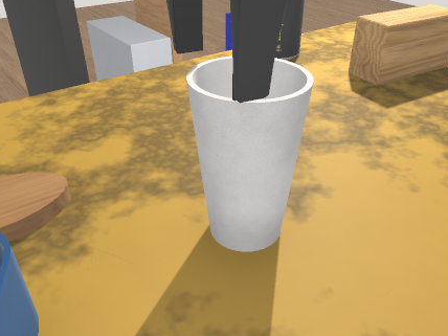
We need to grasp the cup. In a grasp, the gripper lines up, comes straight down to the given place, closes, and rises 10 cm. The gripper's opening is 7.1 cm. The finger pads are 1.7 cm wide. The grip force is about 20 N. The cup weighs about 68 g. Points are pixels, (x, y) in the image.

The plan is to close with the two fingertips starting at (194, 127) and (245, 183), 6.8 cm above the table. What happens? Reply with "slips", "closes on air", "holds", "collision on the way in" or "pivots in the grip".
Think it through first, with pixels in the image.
Way in: clear.
The fingers overlap it by 4.3 cm from their tips.
Width at the pads: 6.1 cm
Once gripped, the pads press on it about 20° from head-on.
Weight: about 68 g
Center of mass: (247, 162), 2.3 cm horizontally from the middle of where it's gripped
The pads can hold that.
Answer: holds
